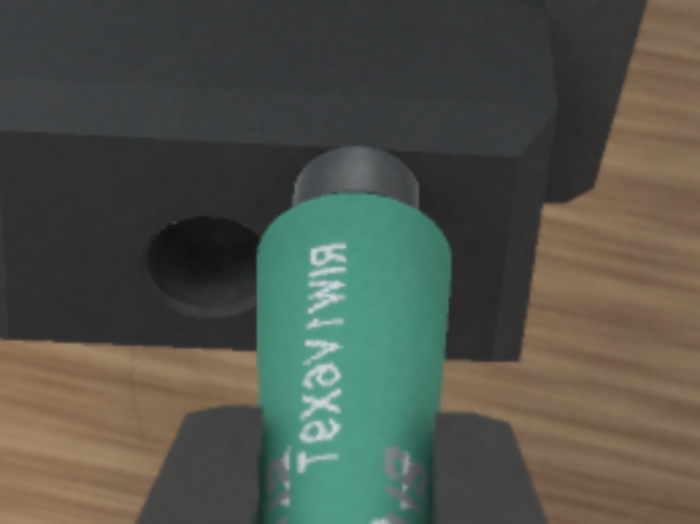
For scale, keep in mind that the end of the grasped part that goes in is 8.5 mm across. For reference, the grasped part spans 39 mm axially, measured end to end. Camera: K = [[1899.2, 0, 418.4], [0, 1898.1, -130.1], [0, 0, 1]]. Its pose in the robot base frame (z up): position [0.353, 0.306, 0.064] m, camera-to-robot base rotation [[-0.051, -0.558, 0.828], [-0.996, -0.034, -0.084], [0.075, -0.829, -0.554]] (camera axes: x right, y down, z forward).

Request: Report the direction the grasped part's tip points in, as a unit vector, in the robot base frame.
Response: [1.00, -0.05, 0.03]
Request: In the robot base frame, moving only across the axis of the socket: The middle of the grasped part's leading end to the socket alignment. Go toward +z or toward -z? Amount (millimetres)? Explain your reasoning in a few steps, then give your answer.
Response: Move to the right ≈ -9.8 mm, along [-0.04, -1.00, -0.02]
Move away from the viewer ≈ 8.4 mm, along [-0.03, 0.02, -1.00]
z: -9.8 × -0.02 + 8.4 × -1.0 = -8.2 mm
So: -z, 8.2 mm
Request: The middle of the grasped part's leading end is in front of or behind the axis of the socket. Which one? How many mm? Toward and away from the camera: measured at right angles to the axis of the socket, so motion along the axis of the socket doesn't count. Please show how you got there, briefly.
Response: Tip at (357, 189), socket at (208, 268)
Gap along the axis ≈ 0.4 mm
Pushed straight in, it lands at (357, 186)
Its miss has a component of 90.5 px toward the viewer
Scale that way ≈ 10.83 px/mm
Offset = 90.5 / 10.83 = 8.4 mm
So: In front, 8.4 mm
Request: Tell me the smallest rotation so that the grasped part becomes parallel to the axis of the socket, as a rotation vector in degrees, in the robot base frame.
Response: [0, 3, 0]
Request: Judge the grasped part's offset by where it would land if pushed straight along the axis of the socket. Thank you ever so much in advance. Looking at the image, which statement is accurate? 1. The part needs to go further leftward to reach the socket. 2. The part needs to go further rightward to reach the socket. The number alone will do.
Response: 1
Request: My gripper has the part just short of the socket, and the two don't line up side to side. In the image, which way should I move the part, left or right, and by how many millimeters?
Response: Left, 9.8 mm
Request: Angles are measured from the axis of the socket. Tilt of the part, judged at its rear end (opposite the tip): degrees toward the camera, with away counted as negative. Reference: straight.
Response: -3°
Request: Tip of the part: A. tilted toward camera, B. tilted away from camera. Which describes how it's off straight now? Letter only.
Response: A
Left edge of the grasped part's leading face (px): (297, 185)
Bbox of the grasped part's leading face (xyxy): [298, 146, 416, 231]
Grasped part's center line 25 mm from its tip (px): (345, 504)
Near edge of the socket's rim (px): (210, 221)
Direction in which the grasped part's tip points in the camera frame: [0.00, -0.58, 0.82]
